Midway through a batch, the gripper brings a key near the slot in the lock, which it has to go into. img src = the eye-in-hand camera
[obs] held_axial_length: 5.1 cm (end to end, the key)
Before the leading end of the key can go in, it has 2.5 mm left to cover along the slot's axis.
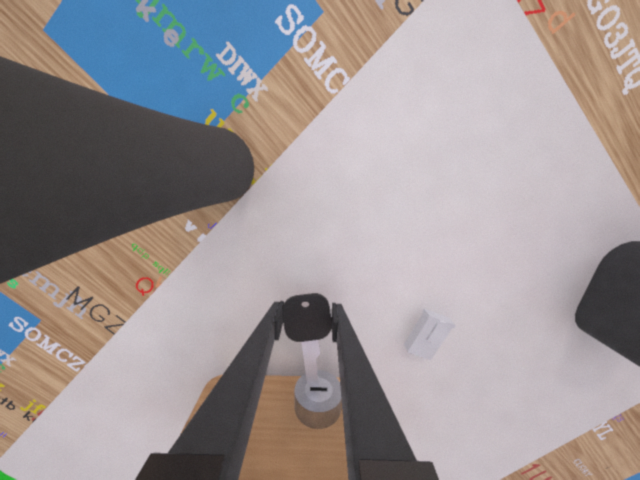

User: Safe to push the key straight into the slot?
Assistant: No. Tilt the key's tail end 9° right and 7° closer to the camera, pivoting on its tip. Roll it 3° clockwise, as seen from its tail end. Move the key 1.5 mm right. Then guide it straight in.
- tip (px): [316, 385]
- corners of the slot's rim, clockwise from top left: [309, 387], [327, 387], [327, 391], [309, 391]
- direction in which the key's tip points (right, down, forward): [0.11, 0.98, 0.17]
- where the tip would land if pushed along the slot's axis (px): [315, 389]
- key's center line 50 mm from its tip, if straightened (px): [319, 302]
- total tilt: 11°
